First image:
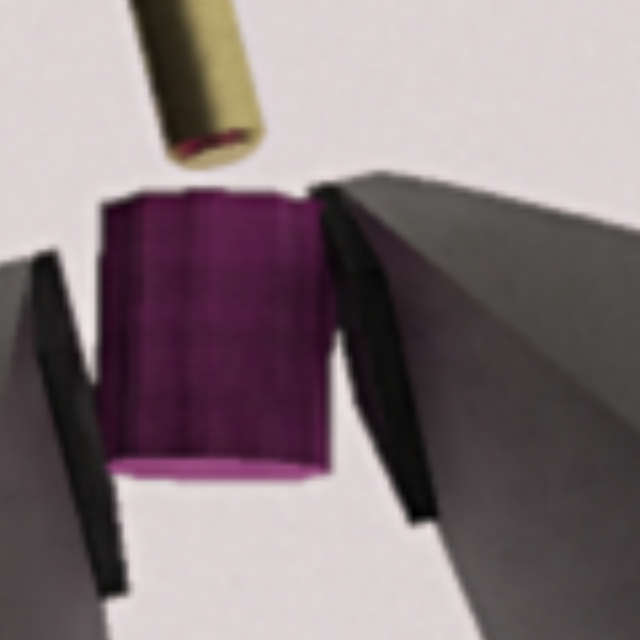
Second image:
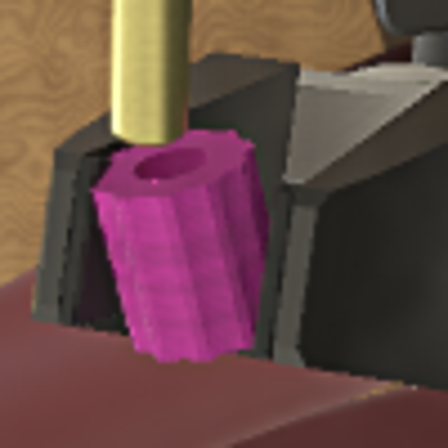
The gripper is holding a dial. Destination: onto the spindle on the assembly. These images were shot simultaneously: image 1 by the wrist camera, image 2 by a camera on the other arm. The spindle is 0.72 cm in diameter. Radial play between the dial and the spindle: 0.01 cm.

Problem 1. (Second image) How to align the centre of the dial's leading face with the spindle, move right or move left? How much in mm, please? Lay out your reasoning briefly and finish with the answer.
Leading end at [170, 163], spindle at [150, 135]
Gap along the axis ≈ 4.4 mm
Pushed straight on, it lands at [171, 123]
Its miss has a component of 21.2 px right
Scale that way ≈ 10.46 px/mm
Offset = 21.2 / 10.46 = 2.0 mm
Answer: Left, 2.0 mm
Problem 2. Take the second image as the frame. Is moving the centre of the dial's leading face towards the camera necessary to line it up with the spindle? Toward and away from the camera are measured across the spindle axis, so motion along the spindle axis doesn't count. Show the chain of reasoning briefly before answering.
The second image: leading end at [170, 163], spindle at [150, 135]
The first image: leading end at [216, 211], spindle at [219, 158]
Let g be the gap along the axis, d the offset away from the second image's camera, and s the offset to the right in the second image
s ≈ 2.0 mm
In the second image it looks 2.7 mm out along the axis: 0.9 g - 0.44 d = 2.7
In the first image it looks -1.1 mm across the axis (right is positive): 0.3 d - 0.95 s = -1.1
Solving: g = 4.3 mm, d = 2.7 mm
Answer: Yes
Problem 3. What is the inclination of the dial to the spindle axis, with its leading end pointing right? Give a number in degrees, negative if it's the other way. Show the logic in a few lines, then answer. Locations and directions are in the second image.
Leading end at [170, 163]
10 mm back along its center line: [193, 254]
If it were straight, that would be at [168, 252]
The difference has a component of 24.5 px right
At about 10.08 px/mm, that's 24.5 / 10.08 = 2.4 mm
Its tail end leans asin(2.4 / 10) = 14° that way, so its leading end points left
Answer: -14
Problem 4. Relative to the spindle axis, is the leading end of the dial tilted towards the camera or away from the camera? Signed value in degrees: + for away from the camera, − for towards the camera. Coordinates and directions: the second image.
5
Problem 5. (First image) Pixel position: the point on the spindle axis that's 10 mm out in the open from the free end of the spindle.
[254, 295]
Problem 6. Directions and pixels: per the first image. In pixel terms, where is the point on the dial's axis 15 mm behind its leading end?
[211, 431]
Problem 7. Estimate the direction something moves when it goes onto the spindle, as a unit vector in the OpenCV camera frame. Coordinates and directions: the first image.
[-0.23, -0.95, 0.19]
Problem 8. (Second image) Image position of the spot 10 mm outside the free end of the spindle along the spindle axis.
[148, 227]
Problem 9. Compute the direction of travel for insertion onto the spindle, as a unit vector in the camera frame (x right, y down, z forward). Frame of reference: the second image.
[-0.02, -0.89, -0.46]
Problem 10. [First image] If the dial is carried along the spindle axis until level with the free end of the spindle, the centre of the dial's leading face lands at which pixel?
[200, 151]
